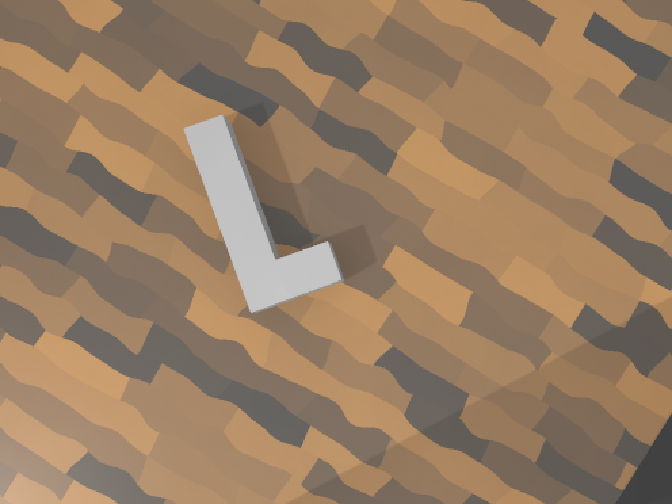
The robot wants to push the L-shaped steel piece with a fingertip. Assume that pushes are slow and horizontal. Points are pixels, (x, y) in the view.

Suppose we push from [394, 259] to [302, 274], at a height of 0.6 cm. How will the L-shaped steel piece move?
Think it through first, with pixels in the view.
In the view, it goes mostly left.
The center of mass is at [256, 227].
The push's line passes below the center of mass.
Pushing left, below the center of mass, turns it clockwise.
Answer: It slides, and turns clockwise by about 20° (seen from above).
